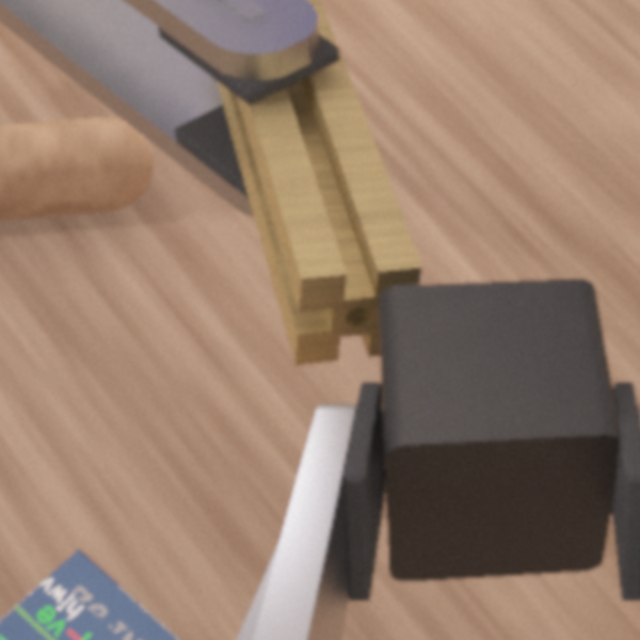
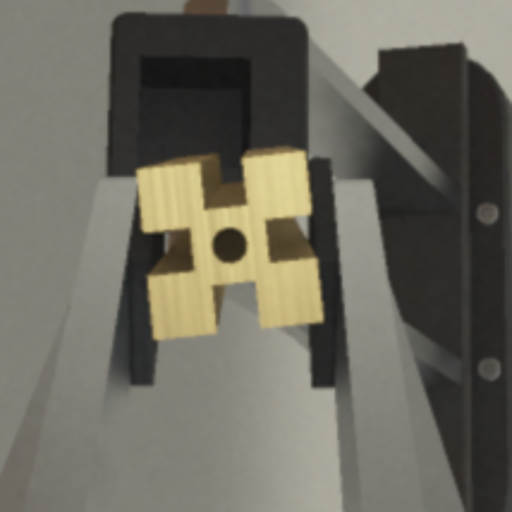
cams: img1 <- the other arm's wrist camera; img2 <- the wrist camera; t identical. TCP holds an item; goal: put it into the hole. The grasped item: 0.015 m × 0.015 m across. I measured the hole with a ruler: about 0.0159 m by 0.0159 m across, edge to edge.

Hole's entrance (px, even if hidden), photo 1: [471, 364]
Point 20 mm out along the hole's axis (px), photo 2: [200, 77]
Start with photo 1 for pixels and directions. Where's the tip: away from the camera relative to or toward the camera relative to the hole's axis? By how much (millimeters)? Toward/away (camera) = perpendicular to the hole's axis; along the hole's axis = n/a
Toward, 6.6 mm
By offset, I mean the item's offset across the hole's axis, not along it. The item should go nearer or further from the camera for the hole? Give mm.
Further, 6.6 mm.
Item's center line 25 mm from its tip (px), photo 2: [236, 215]
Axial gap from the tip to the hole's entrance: 3.5 mm
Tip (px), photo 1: [357, 317]
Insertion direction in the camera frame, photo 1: [0.09, 0.74, -0.66]
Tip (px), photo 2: [238, 206]
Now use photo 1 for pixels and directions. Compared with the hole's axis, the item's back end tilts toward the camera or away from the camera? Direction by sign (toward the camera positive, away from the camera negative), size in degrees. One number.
-4
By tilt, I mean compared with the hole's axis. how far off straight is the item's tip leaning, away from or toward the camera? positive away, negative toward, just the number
-4°
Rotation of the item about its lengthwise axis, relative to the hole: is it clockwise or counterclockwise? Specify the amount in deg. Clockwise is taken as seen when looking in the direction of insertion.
Counterclockwise, 7 deg
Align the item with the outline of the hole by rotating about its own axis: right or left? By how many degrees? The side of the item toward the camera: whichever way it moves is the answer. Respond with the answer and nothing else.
Left, 7 deg
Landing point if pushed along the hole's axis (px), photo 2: [237, 210]
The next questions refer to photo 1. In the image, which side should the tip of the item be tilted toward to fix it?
Left
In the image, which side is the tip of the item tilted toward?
Right
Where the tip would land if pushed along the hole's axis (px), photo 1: [358, 338]
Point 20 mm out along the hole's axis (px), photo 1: [460, 249]
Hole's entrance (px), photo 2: [194, 111]
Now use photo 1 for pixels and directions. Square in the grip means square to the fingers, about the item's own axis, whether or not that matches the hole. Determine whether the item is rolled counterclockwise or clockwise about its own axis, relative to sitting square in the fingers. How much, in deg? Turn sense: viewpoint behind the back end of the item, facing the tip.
Counterclockwise, 7 deg
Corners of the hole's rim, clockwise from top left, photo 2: [140, 55], [251, 58], [250, 167], [137, 165]
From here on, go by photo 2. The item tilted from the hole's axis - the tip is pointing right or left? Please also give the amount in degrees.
Right, 4 deg
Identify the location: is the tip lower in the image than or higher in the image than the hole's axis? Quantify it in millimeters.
Lower, 14.1 mm
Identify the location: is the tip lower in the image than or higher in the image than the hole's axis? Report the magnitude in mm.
Lower, 14.1 mm
